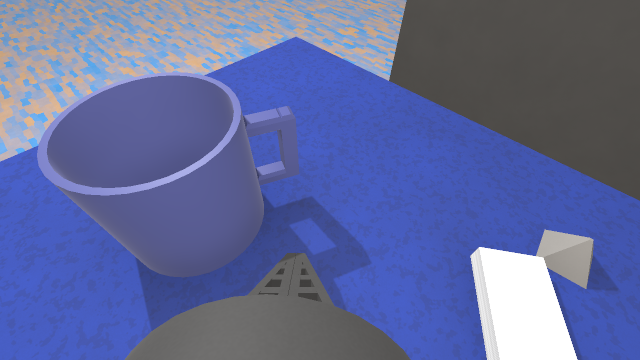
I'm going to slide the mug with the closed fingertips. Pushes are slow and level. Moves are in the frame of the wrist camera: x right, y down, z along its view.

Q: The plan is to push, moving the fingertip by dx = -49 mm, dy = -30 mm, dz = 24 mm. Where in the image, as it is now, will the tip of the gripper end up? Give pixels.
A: (215, 199)

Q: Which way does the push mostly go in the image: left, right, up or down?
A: left

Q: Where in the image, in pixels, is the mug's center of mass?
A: (193, 182)

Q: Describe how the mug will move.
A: It slides along with almost no turn.
